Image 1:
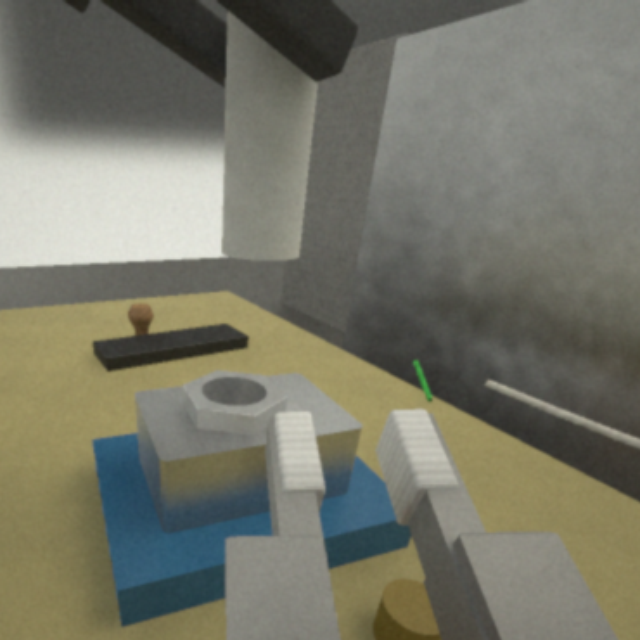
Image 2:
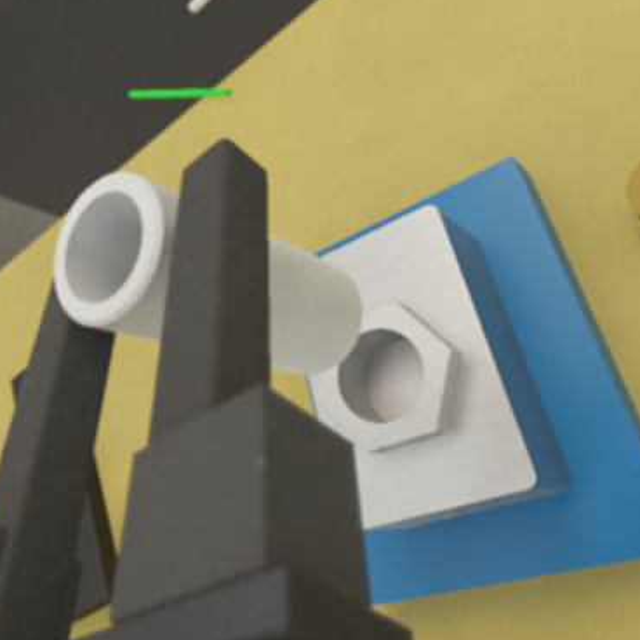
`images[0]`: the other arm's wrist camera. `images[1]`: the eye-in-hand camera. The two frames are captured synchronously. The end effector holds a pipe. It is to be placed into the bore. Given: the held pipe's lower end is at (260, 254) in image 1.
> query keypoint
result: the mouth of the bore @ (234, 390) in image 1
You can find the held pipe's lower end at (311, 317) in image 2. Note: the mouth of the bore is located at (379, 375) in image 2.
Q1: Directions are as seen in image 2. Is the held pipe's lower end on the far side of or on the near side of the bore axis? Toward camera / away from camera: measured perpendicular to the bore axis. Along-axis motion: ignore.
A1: Near side

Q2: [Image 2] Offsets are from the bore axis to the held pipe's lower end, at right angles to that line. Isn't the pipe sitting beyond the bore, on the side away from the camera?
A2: No

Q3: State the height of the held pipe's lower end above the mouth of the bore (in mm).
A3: 67.2

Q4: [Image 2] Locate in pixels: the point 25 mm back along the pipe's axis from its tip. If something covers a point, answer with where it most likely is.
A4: (254, 298)

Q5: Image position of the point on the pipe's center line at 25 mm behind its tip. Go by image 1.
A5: (264, 182)

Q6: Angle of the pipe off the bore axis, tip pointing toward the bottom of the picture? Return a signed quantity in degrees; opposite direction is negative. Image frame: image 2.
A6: 0

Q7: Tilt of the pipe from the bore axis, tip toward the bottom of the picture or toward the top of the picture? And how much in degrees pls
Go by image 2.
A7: 0°

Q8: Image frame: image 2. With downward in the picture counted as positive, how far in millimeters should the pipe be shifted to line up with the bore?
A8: +10.4 mm

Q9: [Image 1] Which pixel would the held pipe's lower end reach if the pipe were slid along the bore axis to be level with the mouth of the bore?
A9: (249, 404)

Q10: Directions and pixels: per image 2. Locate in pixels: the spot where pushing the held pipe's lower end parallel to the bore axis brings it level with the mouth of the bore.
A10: (418, 355)

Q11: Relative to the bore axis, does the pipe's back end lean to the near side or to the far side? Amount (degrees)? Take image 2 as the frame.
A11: 0°

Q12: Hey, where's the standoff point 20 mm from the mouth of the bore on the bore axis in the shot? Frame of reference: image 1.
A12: (236, 352)
